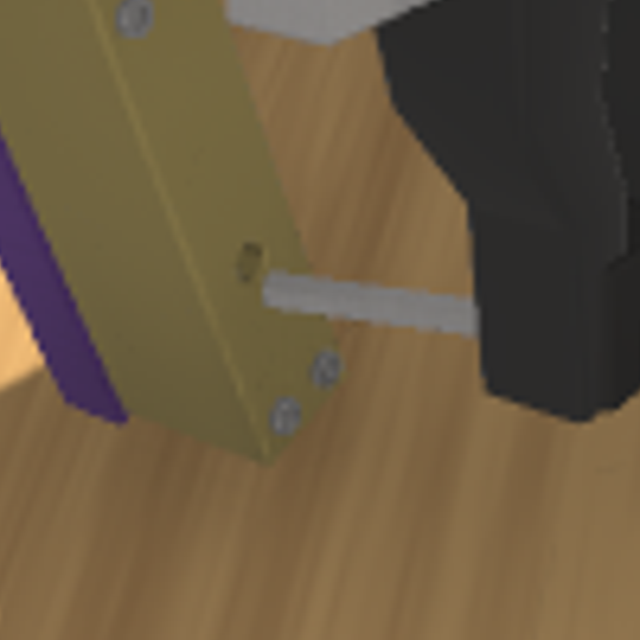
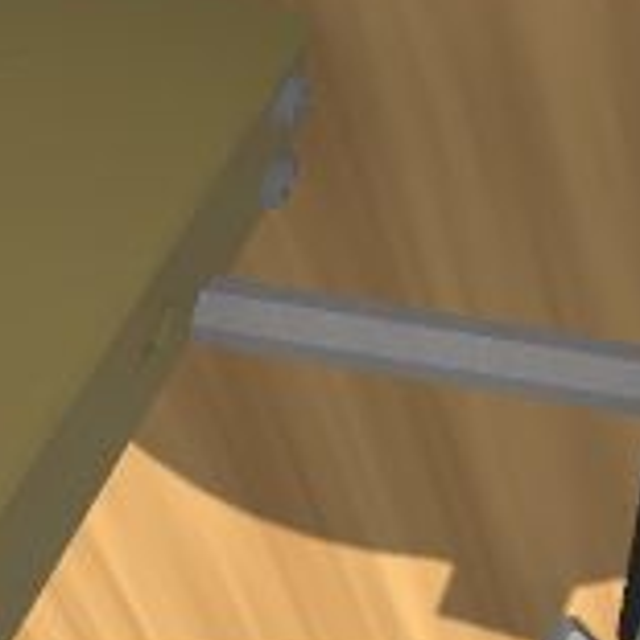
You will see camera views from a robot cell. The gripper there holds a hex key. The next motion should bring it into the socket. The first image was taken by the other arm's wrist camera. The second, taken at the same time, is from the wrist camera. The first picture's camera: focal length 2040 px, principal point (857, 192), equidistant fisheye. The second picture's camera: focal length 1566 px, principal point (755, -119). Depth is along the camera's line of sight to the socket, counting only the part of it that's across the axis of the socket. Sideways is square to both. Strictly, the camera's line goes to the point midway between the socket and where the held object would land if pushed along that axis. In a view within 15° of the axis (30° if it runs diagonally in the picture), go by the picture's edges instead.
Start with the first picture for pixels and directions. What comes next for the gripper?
Tilt the hex key's back end 9° down in the image and 7° towards the camera, pivoting on its tip. Twist it 18° counterclockwise, as seen from its back end. Move the hex key 2 mm up in the image and 3 mm towards the camera. Then push it straight in.
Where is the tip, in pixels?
(270, 289)
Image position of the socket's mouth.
(252, 263)
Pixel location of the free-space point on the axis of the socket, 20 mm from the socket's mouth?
(384, 305)
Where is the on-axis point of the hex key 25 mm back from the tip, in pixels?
(457, 315)
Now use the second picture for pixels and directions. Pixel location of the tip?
(201, 308)
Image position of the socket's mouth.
(156, 338)
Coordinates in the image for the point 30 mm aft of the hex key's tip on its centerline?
(611, 375)
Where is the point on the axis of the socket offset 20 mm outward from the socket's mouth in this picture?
(431, 420)
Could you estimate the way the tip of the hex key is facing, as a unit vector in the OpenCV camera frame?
[-0.99, -0.14, 0.07]
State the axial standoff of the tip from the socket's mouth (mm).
2 mm
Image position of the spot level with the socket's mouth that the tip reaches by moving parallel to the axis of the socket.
(179, 301)
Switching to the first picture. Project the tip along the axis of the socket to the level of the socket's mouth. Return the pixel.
(260, 286)
